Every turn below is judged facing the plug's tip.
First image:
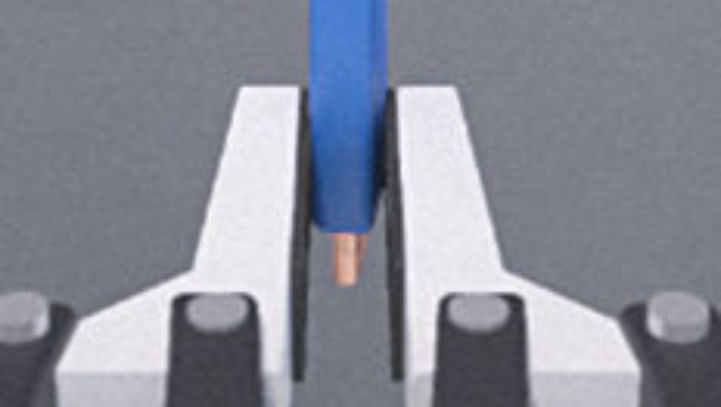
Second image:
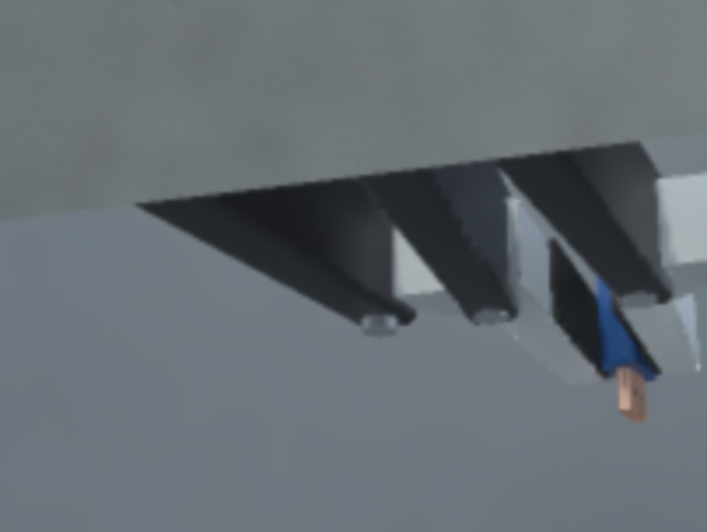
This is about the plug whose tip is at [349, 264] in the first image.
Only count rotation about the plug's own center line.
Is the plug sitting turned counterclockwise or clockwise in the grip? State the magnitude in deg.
Counterclockwise, 8 degrees
